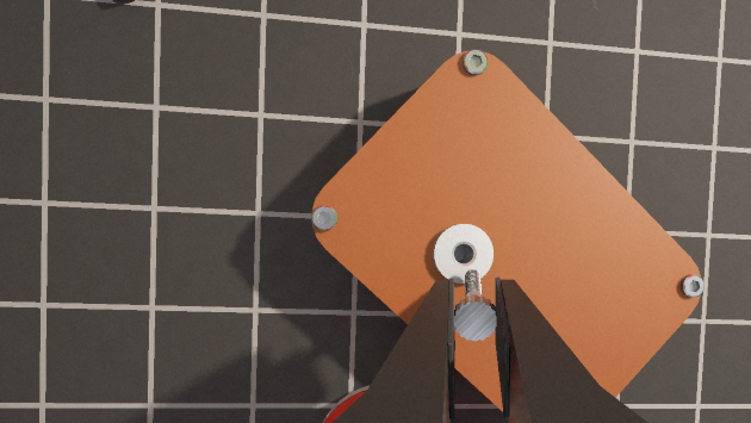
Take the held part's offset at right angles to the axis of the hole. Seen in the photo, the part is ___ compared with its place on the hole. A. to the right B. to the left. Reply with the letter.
A
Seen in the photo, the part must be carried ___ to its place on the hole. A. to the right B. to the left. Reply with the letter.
B
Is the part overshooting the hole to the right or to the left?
right
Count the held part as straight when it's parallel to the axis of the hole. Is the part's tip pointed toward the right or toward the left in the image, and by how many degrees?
Toward the right, 7.4°
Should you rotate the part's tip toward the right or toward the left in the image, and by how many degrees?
Toward the left, 7.4°
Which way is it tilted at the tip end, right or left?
right
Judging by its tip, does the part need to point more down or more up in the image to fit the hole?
down
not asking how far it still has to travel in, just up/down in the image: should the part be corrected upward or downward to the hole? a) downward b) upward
b
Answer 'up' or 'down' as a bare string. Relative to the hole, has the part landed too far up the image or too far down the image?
down
